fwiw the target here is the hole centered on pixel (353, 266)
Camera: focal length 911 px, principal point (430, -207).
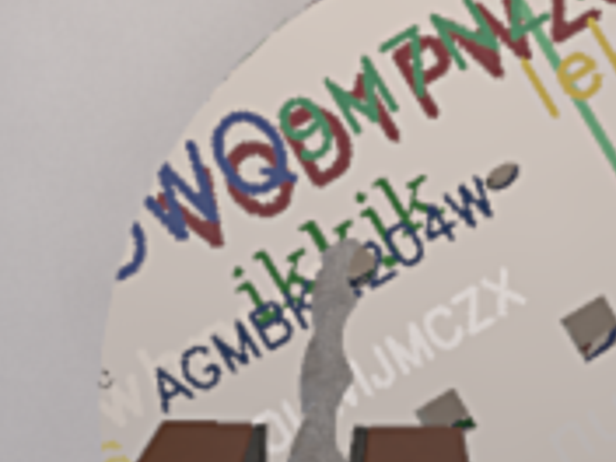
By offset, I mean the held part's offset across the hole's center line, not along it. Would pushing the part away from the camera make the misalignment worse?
No
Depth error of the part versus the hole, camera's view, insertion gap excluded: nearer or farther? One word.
nearer
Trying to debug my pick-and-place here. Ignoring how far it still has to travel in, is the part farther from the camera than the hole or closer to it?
Closer
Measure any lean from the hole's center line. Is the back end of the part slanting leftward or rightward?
It slants rightward.
